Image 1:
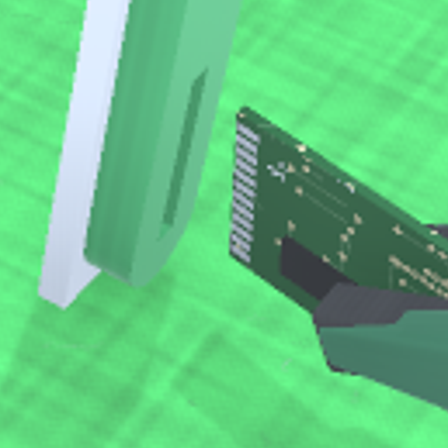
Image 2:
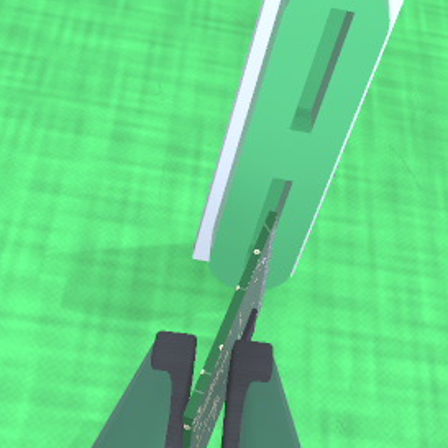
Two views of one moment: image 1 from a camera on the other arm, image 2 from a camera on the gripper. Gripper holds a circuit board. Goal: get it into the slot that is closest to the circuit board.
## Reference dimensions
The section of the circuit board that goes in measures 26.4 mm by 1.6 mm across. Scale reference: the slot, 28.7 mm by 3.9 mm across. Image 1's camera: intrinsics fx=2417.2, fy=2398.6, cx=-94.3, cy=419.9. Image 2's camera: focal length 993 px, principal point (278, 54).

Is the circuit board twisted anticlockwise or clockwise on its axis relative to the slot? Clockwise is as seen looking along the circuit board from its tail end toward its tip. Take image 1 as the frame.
anticlockwise

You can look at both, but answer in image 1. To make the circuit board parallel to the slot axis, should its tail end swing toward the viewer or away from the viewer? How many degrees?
away, 13°

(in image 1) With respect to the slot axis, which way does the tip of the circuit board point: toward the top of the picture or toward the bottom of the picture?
up

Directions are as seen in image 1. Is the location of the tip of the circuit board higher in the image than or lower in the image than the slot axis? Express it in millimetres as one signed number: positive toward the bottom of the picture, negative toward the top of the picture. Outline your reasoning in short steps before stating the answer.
Tip at (236, 181), slot at (182, 156)
Gap along the axis ≈ 8.0 mm
Pushed straight in, it lands at (183, 155)
Its miss has a component of 1.6 px toward the top of the picture
Scale that way ≈ 7.64 px/mm
Offset = 1.6 / 7.64 = 0.2 mm
Final answer: -0.2
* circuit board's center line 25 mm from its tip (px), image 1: (380, 281)
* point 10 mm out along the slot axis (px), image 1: (248, 189)
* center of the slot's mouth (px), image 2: (266, 226)
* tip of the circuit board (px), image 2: (265, 260)
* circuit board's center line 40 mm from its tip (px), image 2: (192, 440)
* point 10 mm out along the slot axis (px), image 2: (263, 268)
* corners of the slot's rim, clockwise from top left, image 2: (272, 177), (293, 181), (260, 270), (242, 266)
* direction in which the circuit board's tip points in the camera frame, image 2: [0.28, -0.54, 0.79]
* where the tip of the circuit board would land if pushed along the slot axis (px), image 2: (268, 226)
